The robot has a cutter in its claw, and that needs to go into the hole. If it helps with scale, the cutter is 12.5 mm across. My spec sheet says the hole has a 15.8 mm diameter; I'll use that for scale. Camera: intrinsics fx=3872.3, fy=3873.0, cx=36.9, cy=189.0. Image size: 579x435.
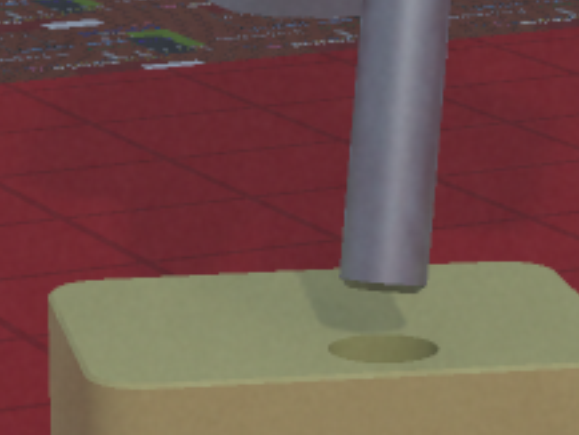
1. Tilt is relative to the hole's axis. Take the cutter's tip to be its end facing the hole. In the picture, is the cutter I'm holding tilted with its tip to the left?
Yes

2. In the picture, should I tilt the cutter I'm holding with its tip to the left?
No

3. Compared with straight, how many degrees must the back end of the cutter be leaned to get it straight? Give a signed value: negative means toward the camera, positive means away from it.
-11°
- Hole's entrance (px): (383, 348)
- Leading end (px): (382, 289)
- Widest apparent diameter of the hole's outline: 111 px
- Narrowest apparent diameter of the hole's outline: 29 px
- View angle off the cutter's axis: 86 degrees
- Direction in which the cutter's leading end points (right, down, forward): [-0.08, 1.00, 0.04]
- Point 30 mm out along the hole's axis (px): (383, 143)
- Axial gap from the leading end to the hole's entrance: 0.009 m
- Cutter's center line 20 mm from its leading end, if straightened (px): (382, 152)
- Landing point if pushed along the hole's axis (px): (382, 349)
